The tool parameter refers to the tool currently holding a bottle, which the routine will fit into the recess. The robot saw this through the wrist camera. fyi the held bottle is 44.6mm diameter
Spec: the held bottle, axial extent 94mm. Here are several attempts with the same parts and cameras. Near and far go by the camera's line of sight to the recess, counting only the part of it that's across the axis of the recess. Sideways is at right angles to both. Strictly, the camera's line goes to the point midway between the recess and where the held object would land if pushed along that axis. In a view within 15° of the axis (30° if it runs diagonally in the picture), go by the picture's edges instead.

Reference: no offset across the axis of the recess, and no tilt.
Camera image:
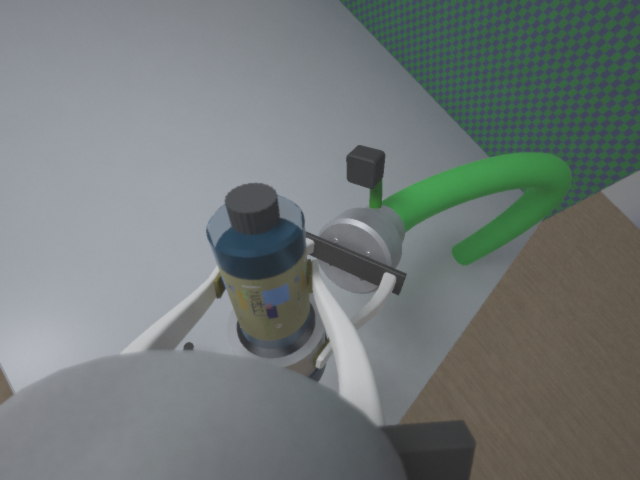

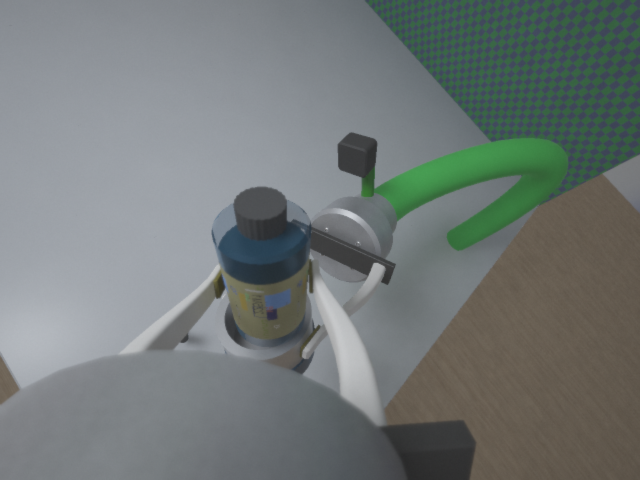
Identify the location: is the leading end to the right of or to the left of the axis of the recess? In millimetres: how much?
3.8 mm right

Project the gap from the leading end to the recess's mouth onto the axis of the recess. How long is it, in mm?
1.8 mm

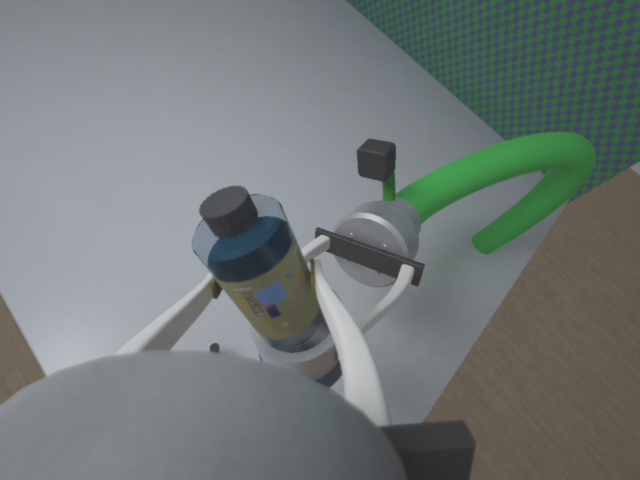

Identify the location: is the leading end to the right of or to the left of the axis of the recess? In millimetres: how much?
3.5 mm left

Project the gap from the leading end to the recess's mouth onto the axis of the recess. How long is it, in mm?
5.5 mm

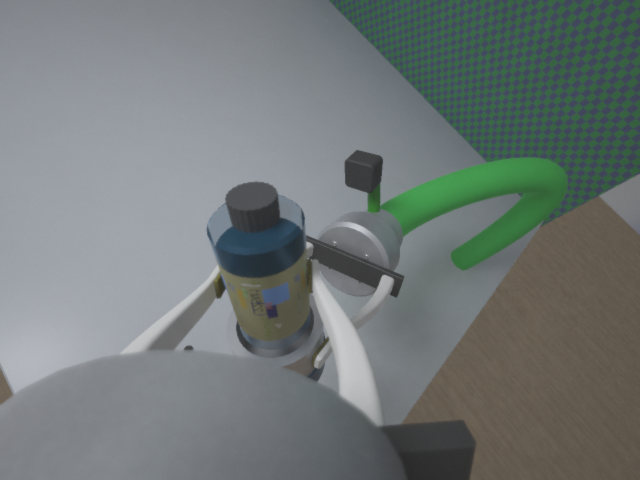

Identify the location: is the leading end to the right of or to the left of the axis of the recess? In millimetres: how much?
0.4 mm right

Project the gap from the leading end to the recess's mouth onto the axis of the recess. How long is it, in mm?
5.8 mm

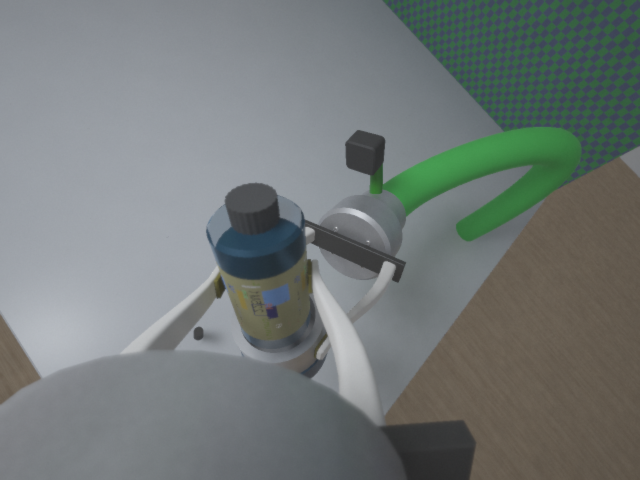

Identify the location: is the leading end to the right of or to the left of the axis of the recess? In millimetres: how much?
1.8 mm left

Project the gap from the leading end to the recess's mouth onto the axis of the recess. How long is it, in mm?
8.3 mm

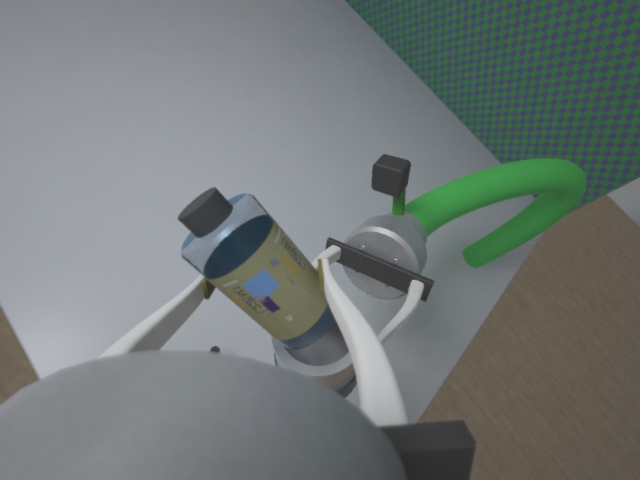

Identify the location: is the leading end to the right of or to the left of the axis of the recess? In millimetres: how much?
5.7 mm left

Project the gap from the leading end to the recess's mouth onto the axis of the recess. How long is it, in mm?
20.8 mm

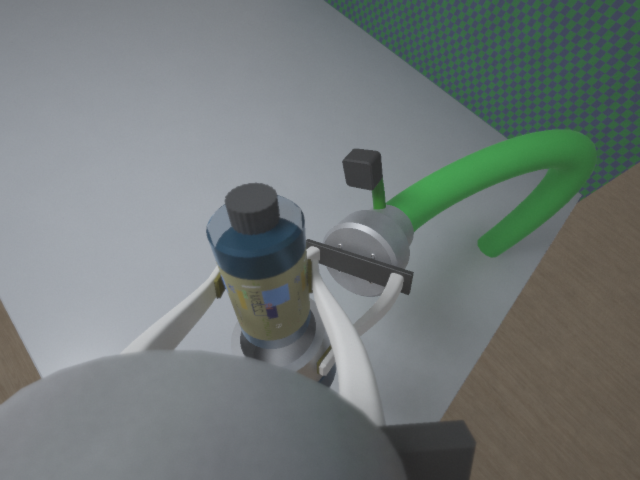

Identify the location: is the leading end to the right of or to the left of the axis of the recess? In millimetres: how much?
2.2 mm right

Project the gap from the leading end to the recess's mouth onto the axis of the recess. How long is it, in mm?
10.2 mm

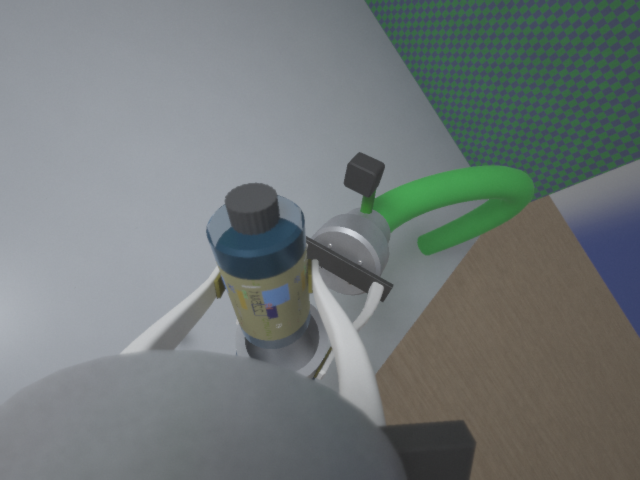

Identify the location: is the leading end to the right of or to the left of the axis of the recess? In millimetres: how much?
5.7 mm left

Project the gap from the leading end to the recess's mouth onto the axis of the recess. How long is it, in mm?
20.1 mm
